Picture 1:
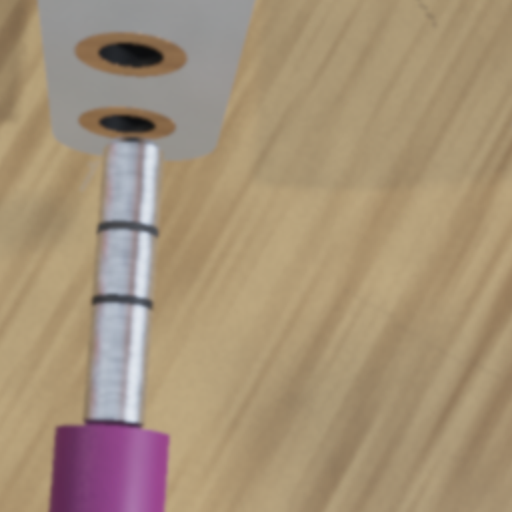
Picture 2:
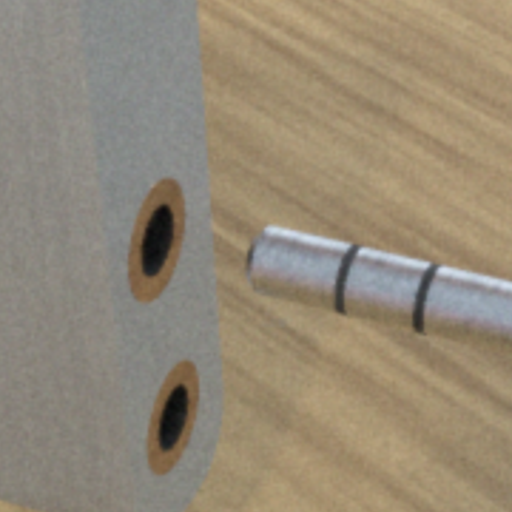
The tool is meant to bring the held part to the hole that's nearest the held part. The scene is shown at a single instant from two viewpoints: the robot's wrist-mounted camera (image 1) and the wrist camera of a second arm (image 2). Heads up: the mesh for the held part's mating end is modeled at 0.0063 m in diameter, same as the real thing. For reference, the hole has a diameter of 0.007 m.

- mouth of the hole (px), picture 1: (131, 55)
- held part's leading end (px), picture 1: (134, 143)
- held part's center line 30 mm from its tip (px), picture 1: (112, 432)
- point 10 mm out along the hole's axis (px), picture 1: (123, 148)
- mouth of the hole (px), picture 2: (157, 240)
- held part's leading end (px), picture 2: (255, 257)
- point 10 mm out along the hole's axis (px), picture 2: (256, 264)
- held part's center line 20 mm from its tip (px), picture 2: (462, 307)
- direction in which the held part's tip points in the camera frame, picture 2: [-0.93, -0.25, 0.25]
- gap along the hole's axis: 9 mm
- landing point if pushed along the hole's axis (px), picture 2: (162, 234)
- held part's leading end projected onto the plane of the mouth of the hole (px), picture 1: (140, 56)
